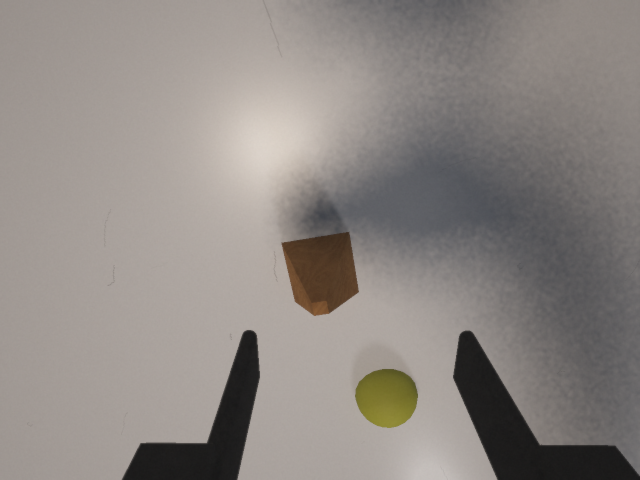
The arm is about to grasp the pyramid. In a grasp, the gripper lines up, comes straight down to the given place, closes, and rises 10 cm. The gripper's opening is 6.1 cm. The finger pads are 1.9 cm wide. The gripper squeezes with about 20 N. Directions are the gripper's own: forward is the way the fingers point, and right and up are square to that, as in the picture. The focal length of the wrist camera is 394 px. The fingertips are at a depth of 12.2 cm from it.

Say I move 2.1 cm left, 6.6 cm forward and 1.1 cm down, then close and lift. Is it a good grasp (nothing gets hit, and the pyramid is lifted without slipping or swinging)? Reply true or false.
true

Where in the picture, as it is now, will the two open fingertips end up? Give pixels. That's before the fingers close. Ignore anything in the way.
(237, 285) and (365, 285)

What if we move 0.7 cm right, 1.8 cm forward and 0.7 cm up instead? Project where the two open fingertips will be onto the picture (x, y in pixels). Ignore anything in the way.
(285, 306) and (461, 306)

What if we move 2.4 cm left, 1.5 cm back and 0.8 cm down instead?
(167, 415) and (383, 416)

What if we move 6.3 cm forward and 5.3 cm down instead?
(284, 361) and (404, 362)

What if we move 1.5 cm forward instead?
(265, 329) and (442, 329)

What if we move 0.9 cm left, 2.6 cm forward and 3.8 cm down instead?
(251, 392) and (401, 393)

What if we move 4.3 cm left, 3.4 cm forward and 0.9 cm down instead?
(166, 319) and (319, 319)

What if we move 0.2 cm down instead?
(260, 360) and (456, 361)
